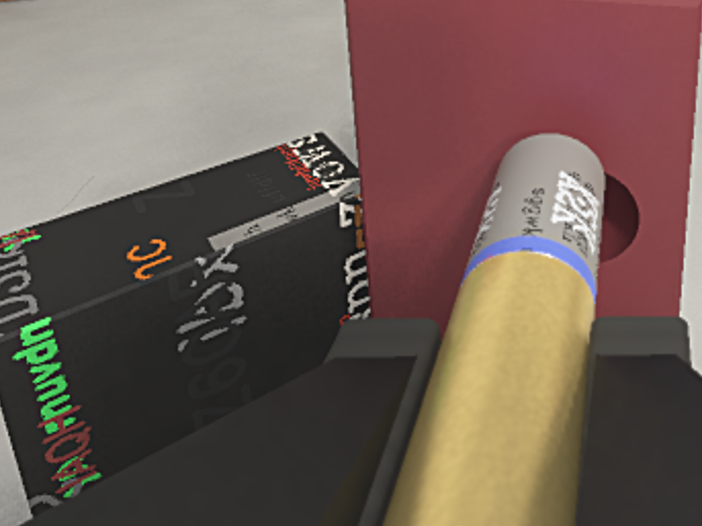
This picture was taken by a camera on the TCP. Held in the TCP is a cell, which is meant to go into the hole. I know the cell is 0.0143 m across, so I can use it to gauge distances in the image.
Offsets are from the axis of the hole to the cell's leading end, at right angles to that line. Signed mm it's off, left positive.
5.5 mm
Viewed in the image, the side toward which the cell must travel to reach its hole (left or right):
Right
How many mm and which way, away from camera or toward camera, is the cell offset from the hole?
8.8 mm toward the camera.
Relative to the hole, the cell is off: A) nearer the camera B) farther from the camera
A
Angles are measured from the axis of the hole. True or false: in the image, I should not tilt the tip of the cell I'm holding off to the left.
True
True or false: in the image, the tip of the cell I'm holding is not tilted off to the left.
False
